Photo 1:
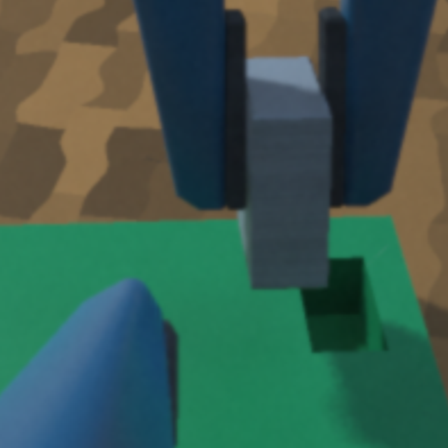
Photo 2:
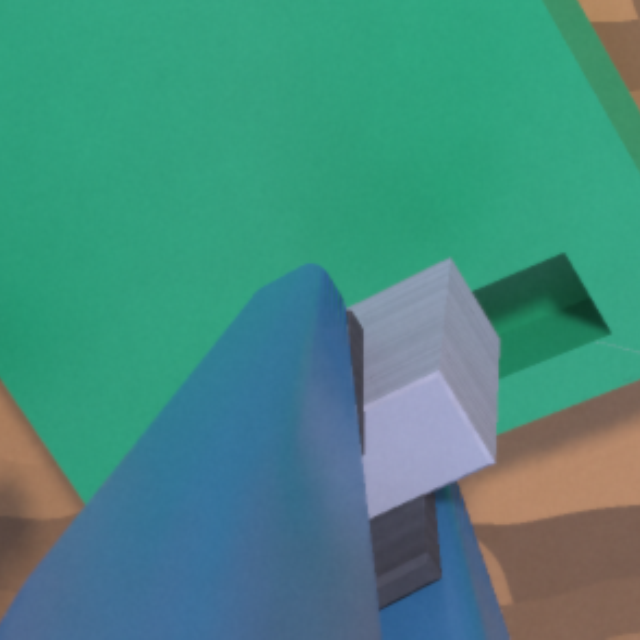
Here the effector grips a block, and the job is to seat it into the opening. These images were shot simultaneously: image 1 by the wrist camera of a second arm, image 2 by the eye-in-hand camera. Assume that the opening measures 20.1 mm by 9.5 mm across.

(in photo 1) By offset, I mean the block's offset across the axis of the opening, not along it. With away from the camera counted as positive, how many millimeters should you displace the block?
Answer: 6.6 mm
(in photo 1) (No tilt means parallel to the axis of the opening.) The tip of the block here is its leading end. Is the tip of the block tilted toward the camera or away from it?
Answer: toward
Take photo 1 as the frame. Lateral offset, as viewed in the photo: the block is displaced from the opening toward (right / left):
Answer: Left
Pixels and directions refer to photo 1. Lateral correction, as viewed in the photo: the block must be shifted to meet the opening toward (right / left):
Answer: Right
